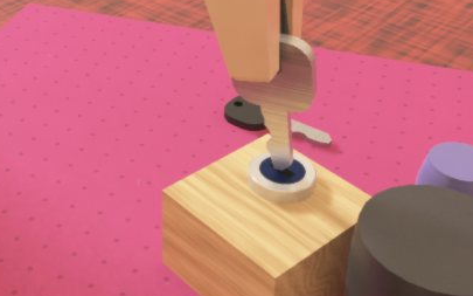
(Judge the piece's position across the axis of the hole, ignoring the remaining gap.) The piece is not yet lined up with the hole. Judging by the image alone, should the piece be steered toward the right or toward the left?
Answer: Toward the right

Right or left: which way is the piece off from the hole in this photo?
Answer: It's off to the left.

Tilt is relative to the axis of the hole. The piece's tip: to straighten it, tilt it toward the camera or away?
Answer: Toward, by 8°.

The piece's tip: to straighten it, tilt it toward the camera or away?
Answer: Toward, by 8°.

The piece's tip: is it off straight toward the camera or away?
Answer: Away, by 8°.

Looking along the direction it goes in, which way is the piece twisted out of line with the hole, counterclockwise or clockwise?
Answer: It's twisted 23° counterclockwise out of line.

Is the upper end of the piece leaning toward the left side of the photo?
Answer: Yes

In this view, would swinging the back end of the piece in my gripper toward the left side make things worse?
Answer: Yes
